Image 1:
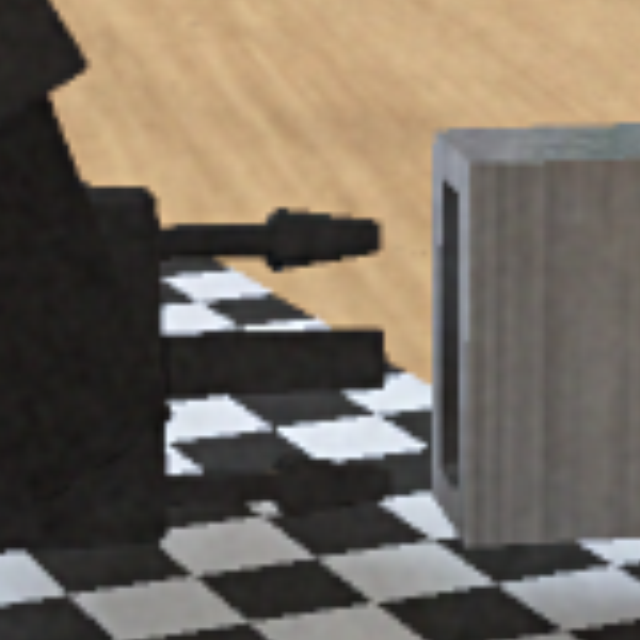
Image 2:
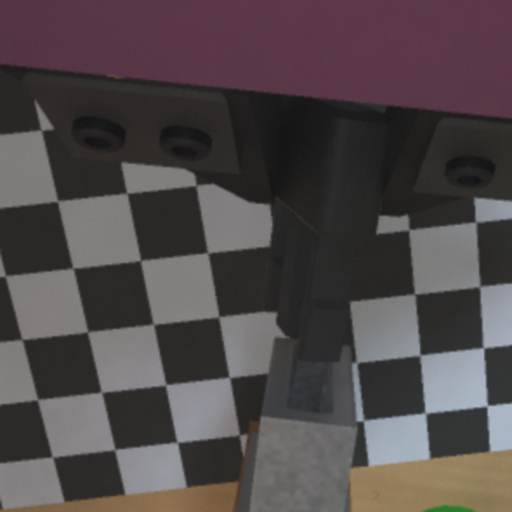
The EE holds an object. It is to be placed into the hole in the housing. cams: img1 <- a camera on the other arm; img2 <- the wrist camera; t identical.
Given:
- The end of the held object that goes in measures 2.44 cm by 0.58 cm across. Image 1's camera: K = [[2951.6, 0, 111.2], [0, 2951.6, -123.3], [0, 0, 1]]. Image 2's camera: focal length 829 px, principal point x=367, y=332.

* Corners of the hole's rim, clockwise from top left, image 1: x=441, y=176, x=459, y=194, x=457, y=495, x=439, y=469
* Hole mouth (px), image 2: x=311, y=377

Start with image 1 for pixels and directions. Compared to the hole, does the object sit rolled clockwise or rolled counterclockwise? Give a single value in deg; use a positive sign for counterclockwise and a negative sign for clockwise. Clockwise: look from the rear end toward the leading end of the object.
18.4

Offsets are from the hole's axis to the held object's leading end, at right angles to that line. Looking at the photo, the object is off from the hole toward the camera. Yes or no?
Yes

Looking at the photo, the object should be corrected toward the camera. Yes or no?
No
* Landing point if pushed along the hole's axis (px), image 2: x=292, y=372
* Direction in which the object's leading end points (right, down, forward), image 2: [-0.16, 0.93, 0.33]
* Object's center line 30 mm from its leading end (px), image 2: x=327, y=128
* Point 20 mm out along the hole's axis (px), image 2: x=329, y=248
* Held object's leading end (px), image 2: x=298, y=332

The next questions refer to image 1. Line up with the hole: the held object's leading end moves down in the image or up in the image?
Up

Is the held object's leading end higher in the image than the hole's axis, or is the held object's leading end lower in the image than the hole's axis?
Lower
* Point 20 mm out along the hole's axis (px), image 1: x=208, y=344
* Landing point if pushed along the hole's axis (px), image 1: x=457, y=356
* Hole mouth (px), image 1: x=449, y=334
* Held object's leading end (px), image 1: x=379, y=359

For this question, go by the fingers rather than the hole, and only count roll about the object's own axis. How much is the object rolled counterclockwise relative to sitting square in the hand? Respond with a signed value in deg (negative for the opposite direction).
19.4
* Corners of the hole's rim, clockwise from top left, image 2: x=292, y=345, x=331, y=350, x=333, y=414, x=286, y=409

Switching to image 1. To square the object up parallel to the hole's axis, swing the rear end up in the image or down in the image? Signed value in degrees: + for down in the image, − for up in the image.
0.7
